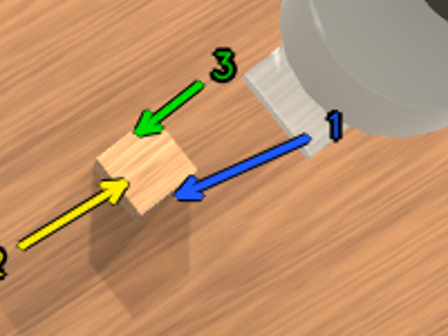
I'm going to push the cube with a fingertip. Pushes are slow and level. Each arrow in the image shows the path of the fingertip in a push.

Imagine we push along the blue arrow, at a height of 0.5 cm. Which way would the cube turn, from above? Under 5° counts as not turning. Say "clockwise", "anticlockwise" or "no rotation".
clockwise
